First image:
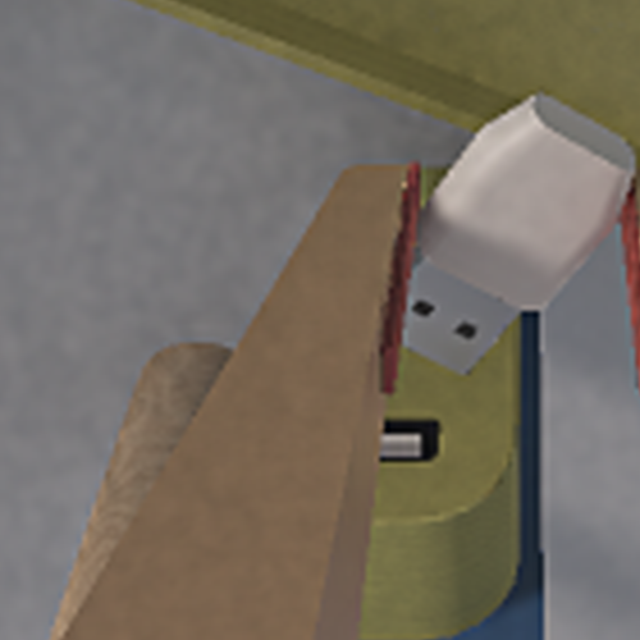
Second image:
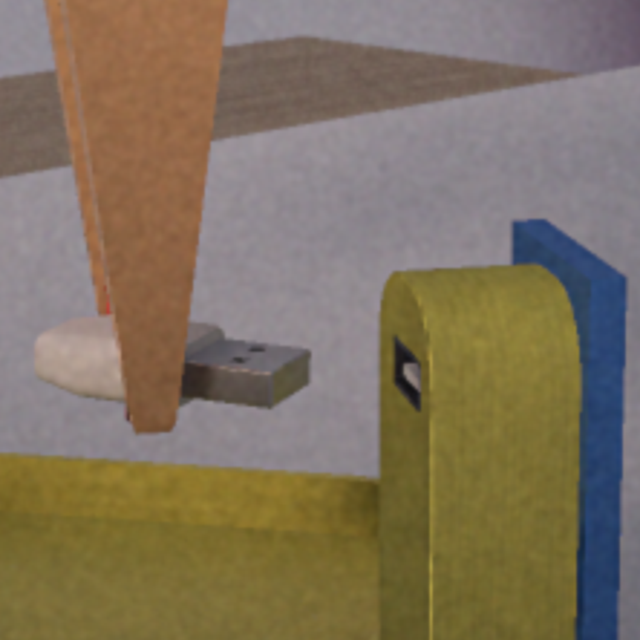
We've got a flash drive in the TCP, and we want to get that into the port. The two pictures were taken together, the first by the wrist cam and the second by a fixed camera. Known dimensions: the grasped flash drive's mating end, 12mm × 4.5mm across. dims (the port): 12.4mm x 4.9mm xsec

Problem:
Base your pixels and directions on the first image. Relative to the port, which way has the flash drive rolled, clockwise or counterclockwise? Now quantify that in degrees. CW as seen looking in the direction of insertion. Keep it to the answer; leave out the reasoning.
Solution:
0 degrees

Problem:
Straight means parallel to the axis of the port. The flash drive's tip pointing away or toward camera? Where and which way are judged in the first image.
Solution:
away

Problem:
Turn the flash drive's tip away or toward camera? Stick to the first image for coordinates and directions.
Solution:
toward

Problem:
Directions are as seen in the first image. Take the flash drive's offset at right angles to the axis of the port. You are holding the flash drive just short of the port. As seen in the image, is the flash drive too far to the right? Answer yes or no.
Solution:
Yes

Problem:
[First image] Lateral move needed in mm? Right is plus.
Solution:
-5 mm

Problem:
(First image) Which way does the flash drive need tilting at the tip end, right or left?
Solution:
Right

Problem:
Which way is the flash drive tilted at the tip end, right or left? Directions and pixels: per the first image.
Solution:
Left
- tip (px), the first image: (418, 339)
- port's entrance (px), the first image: (376, 440)
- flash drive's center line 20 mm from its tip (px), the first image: (521, 211)
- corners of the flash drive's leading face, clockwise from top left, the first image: (371, 300), (467, 348), (465, 378), (366, 330)
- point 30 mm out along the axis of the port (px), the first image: (355, 213)
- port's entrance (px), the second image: (406, 373)
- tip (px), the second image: (291, 378)
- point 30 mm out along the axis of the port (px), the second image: (153, 389)
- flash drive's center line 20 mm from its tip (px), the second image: (140, 359)
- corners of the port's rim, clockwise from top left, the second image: (394, 339), (419, 366), (419, 407), (394, 379)
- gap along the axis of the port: 13 mm
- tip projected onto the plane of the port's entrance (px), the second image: (396, 372)
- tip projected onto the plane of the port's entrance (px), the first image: (424, 430)

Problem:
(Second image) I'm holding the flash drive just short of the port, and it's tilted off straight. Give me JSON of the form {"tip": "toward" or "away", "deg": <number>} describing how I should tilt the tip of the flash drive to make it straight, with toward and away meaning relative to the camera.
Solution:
{"tip": "away", "deg": 33}

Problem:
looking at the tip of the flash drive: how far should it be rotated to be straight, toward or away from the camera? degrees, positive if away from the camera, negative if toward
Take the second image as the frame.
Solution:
+33°
